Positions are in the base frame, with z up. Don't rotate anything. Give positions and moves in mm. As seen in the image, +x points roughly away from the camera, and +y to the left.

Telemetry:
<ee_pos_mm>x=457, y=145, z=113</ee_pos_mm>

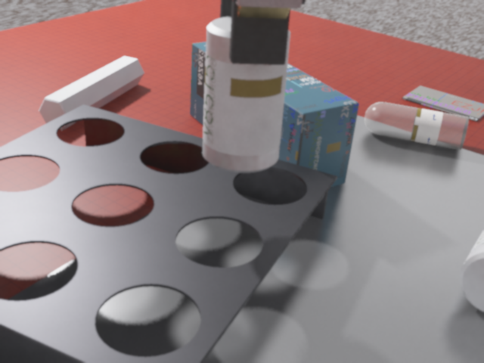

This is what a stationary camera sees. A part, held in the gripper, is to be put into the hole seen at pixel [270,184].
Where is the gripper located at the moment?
x=457, y=145, z=113

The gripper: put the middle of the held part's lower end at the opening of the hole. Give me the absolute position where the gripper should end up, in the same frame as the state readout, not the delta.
x=485, y=127, z=83

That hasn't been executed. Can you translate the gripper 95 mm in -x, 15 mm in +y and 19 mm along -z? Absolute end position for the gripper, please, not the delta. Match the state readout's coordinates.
x=362, y=160, z=94
